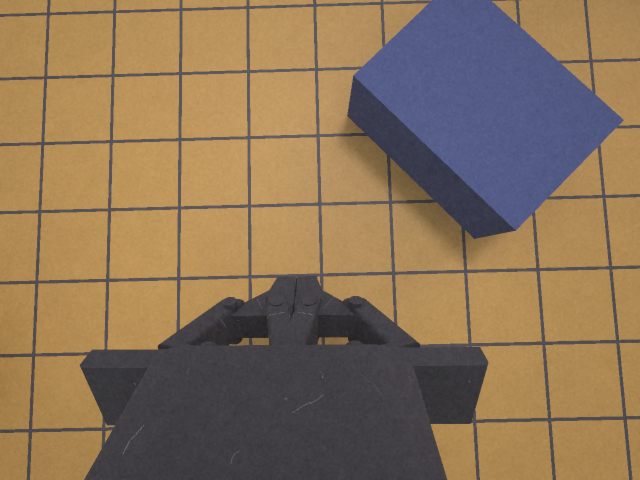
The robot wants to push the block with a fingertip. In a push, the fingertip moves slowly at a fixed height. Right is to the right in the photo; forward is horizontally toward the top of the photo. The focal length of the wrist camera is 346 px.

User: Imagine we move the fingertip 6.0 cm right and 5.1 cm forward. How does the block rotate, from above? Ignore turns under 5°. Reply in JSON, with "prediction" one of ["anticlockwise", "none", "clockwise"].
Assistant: {"prediction": "anticlockwise"}
